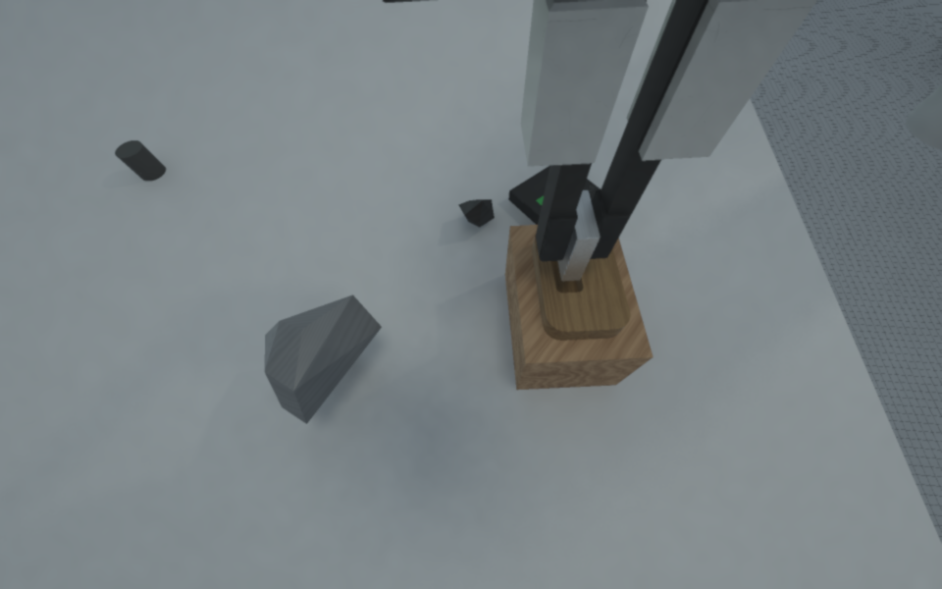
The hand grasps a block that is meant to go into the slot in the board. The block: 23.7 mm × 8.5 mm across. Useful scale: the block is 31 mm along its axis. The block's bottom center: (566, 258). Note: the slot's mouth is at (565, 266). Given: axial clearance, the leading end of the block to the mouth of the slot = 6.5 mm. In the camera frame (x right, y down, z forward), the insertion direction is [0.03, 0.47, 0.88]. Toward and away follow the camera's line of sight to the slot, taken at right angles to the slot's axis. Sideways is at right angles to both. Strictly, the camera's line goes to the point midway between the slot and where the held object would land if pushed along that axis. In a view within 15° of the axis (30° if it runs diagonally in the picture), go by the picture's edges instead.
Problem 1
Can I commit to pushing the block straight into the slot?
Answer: Yes. It's lined up and straight, so slide it straight in.
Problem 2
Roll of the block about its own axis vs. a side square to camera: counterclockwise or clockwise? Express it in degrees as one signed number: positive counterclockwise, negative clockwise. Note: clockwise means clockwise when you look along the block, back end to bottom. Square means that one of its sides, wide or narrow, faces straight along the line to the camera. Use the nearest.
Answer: 26
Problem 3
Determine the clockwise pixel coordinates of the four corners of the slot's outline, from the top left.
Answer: (548, 243), (573, 242), (584, 291), (557, 293)
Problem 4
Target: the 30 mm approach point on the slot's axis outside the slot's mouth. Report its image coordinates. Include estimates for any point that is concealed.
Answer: (580, 227)
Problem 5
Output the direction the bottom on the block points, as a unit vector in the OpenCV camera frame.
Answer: [0.03, 0.47, 0.88]
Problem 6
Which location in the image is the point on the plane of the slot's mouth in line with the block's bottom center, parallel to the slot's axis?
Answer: (563, 266)
